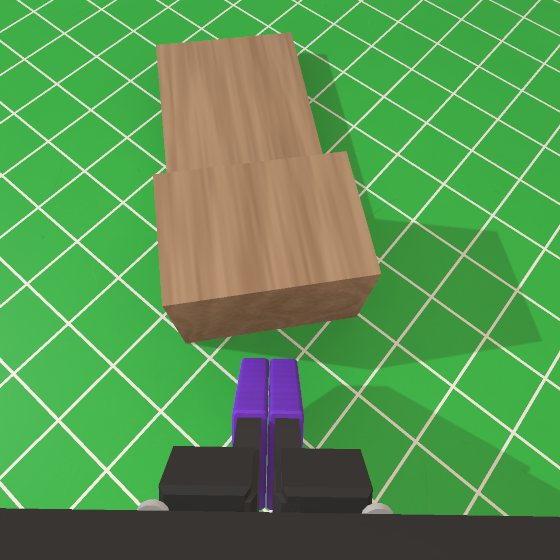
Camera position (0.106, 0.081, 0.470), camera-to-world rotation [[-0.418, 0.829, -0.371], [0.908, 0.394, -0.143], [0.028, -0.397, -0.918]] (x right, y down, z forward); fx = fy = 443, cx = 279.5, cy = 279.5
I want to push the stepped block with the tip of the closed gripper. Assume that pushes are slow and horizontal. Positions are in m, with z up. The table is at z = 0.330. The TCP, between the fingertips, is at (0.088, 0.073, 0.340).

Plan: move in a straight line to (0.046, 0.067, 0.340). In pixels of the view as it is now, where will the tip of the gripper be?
(307, 269)

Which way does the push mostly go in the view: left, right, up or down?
up

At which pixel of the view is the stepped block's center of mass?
(252, 198)

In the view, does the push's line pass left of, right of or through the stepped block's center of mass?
Right of it

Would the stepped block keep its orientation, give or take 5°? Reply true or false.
false
